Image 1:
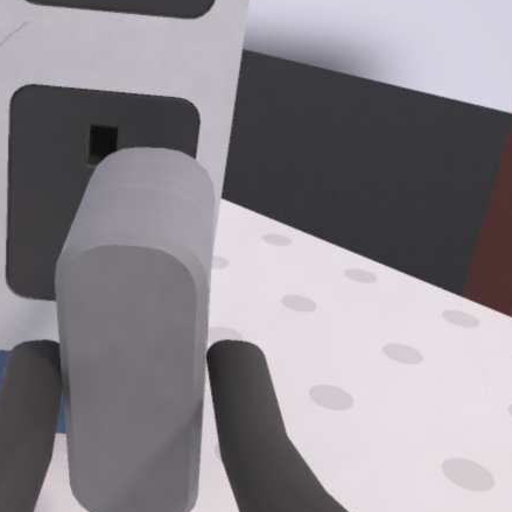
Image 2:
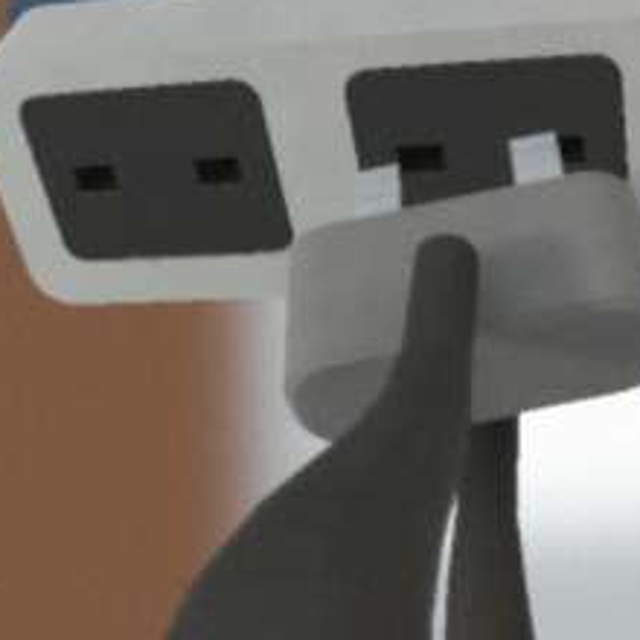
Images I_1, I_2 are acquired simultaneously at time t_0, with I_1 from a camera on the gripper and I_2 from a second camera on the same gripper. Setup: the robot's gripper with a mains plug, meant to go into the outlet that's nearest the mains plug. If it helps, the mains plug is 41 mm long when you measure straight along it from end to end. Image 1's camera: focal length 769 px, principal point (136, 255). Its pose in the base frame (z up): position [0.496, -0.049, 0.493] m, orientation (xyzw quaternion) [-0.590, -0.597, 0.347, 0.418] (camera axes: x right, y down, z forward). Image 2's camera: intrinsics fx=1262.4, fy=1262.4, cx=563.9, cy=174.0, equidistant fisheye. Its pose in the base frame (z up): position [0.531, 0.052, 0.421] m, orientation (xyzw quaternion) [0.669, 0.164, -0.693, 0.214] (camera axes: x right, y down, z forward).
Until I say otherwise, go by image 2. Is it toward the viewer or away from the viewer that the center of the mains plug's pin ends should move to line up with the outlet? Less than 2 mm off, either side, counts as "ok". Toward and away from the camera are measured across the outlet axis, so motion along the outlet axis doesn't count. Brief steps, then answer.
Image 2: leading end at (456, 161), outlet at (490, 156)
Image 1: leading end at (162, 234), outlet at (98, 204)
Let g be the gap along the axis, d the offset away from image 2's camera, and s the offset to the right in image 2
s ≈ -4.9 mm
In image 2 it looks 1.2 mm out along the axis: 0.55 g + 0.83 d + 0.02 s = 1.2
In image 1 it looks 11.1 mm across the axis (right is positive): -0.99 d - 0.14 s = 11.1
Solving: g = 18.2 mm, d = -10.5 mm
Answer: away
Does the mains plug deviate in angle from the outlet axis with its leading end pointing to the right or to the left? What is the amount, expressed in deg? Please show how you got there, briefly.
Leading end at (456, 161)
30 mm back along its center line: (472, 314)
If it were straight, that would be at (436, 300)
The difference has a component of 36.8 px to the right
At about 8.28 px/mm, that's 36.8 / 8.28 = 4.4 mm
Its rear end leans asin(4.4 / 30) = 8° that way, so its leading end points to the left
Answer: 8° left
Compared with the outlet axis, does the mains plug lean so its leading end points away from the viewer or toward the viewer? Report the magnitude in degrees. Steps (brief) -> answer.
If it were straight, the mains plug would be seen about 34° from end-on
It's seen about 39° from end-on
Its rear end leans 39 - 34 = 5° away from the viewer, so its leading end points toward the viewer
Answer: 5° toward
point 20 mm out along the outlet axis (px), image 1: (91, 246)
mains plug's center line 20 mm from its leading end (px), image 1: (149, 303)
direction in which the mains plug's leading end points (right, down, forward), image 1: [0.12, -0.51, 0.85]
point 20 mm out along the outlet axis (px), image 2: (482, 233)
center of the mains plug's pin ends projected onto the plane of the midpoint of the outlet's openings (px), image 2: (466, 94)
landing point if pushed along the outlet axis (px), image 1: (160, 196)
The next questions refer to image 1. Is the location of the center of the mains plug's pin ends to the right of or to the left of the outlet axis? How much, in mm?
11.4 mm right
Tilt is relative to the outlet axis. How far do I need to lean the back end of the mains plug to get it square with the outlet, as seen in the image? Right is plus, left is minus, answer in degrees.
6°
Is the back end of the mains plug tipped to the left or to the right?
left
